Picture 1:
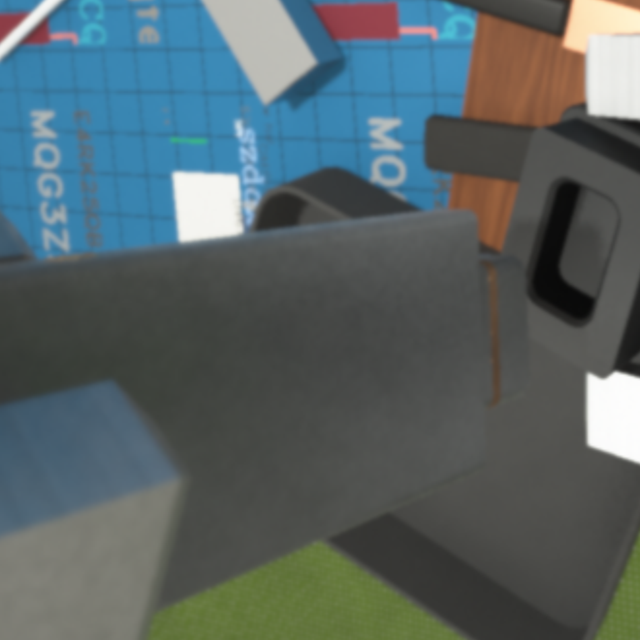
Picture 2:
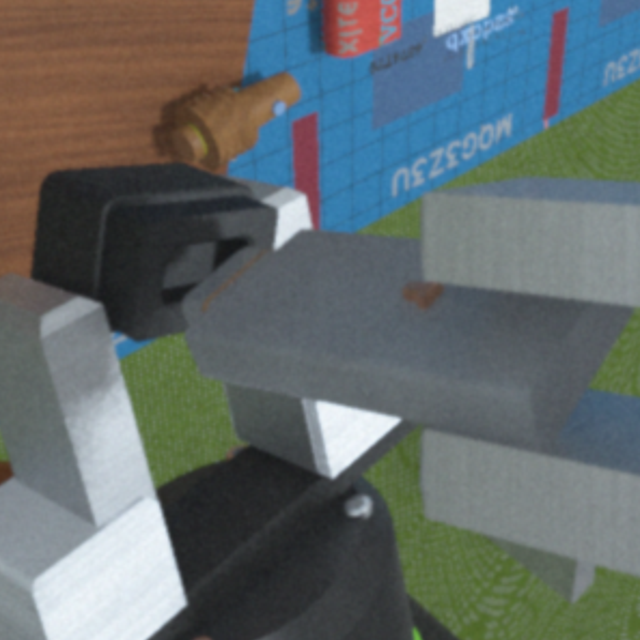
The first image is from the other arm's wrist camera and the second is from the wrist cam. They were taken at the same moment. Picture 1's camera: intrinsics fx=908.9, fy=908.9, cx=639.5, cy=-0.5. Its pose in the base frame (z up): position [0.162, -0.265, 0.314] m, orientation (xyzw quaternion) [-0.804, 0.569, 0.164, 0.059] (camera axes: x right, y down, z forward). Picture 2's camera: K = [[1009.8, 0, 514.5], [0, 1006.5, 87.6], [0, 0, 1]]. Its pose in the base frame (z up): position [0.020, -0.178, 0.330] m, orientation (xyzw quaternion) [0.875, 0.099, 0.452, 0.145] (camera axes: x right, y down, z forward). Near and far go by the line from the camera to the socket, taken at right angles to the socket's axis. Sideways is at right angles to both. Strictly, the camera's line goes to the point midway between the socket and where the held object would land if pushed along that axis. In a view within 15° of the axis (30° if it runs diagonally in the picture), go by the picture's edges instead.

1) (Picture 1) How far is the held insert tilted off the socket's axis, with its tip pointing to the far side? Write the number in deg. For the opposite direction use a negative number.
-4

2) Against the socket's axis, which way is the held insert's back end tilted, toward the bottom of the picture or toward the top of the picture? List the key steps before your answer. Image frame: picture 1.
Tip at [503, 322]
30 mm back along its center line: [213, 400]
If it were straight, that would be at [251, 466]
The difference has a component of 76.9 px toward the top of the picture
At about 13.99 px/mm, that's 76.9 / 13.99 = 5.5 mm
Its back end leans asin(5.5 / 30) = 11° that way, so its tip points toward the bottom of the picture
Answer: Up

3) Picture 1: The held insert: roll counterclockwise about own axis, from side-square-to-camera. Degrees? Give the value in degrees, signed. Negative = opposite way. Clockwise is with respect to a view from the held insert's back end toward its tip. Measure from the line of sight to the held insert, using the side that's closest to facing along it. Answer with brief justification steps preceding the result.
Across its tip, its midline runs from [500, 257] to [505, 389]
Square to the camera, that would run from [490, 258] to [516, 388]
So it's rolled about 14° clockwise
Answer: -14

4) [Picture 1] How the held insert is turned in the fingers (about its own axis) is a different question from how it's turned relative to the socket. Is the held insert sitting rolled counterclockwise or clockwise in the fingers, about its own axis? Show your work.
Across its tip, its midline runs from [500, 257] to [505, 389]
Square in the fingers, that would run from [521, 264] to [485, 378]
So it's rolled about 27° counterclockwise
Answer: Counterclockwise

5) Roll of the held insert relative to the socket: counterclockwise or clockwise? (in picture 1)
Counterclockwise

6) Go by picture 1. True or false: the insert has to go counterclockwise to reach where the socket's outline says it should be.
False.

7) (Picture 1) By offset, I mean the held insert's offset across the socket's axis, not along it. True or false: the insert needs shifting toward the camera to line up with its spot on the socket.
True

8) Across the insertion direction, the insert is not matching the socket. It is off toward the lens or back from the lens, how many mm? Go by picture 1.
Back from the lens, 4.3 mm.
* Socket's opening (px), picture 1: [570, 252]
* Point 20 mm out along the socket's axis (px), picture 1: [450, 314]
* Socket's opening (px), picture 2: [210, 271]
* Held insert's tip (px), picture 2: [222, 293]
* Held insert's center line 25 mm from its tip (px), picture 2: [367, 315]
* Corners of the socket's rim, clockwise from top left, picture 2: [170, 249], [253, 237], [246, 290], [163, 307]
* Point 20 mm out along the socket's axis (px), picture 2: [305, 314]
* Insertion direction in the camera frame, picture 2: [-0.80, -0.19, 0.57]
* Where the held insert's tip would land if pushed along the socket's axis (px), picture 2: [179, 273]
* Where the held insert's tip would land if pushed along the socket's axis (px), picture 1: [554, 292]
